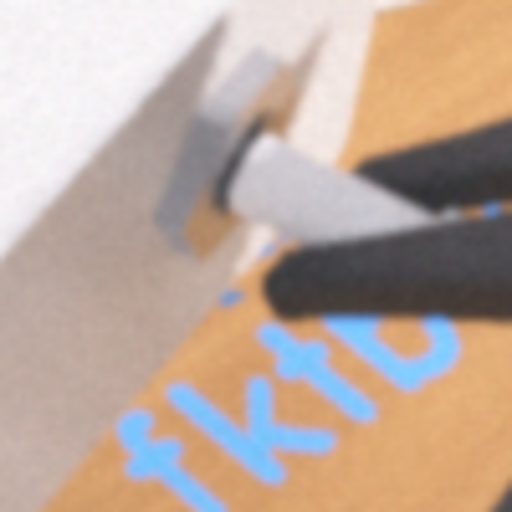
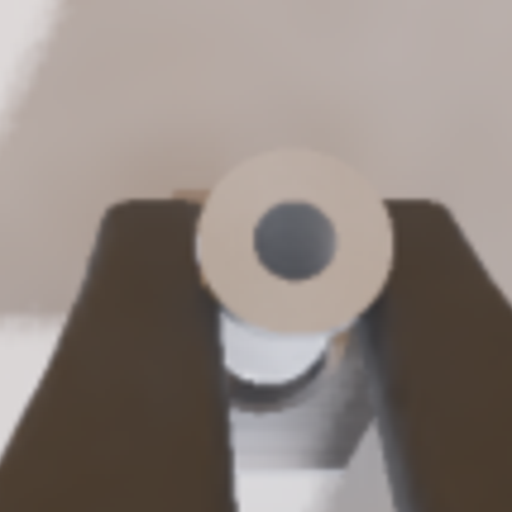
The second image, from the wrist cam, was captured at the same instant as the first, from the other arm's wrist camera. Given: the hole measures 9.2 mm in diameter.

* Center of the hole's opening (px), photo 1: (243, 164)
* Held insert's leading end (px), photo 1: (251, 172)
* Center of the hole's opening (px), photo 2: (258, 327)
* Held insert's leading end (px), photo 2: (267, 323)
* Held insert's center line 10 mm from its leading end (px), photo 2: (280, 283)
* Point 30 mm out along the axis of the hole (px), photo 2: (304, 183)
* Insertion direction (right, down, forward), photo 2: [0.00, 0.23, 0.97]
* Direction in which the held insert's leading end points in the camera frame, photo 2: [0.00, 0.23, 0.97]
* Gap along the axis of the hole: 1.0 mm
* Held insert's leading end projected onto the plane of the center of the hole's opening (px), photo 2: (265, 327)
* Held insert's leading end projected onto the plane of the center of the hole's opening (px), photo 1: (240, 167)
